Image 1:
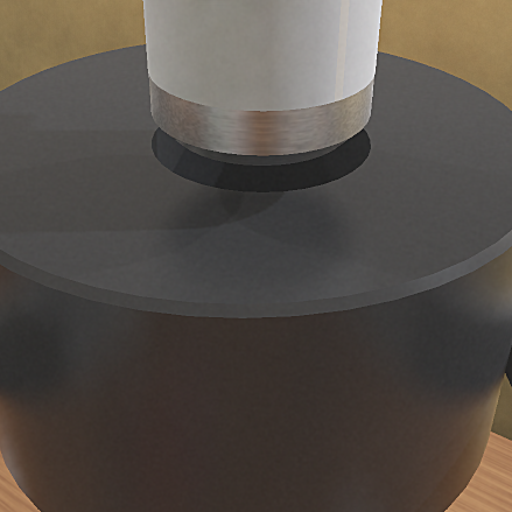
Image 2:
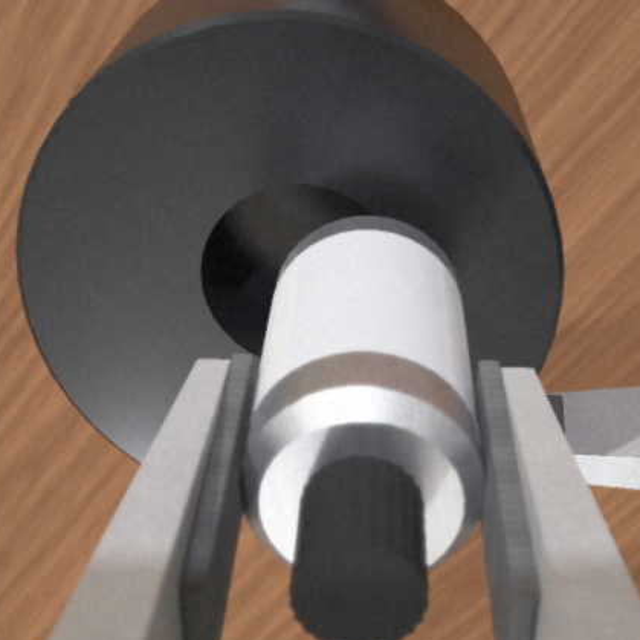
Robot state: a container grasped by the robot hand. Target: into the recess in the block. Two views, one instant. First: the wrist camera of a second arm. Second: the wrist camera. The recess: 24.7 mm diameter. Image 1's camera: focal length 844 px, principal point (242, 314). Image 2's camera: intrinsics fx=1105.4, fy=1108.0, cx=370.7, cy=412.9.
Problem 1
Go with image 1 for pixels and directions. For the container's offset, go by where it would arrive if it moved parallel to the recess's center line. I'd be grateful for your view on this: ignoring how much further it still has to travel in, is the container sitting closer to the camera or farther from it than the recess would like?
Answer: closer

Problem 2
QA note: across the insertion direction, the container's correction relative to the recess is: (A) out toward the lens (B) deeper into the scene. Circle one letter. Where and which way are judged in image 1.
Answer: B
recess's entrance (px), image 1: (260, 139)
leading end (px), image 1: (260, 125)
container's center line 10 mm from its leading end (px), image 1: (261, 26)
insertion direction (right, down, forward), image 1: [0.00, 0.80, 0.60]
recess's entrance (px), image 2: (300, 279)
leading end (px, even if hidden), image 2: (368, 295)
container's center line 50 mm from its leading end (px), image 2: (359, 570)
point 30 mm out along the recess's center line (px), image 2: (281, 408)
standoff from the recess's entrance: 5 mm
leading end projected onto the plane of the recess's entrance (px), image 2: (368, 276)
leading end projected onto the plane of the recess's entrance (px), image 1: (259, 174)

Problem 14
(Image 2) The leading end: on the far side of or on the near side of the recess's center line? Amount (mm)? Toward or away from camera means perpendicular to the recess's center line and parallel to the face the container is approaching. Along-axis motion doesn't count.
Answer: near side, 1 mm
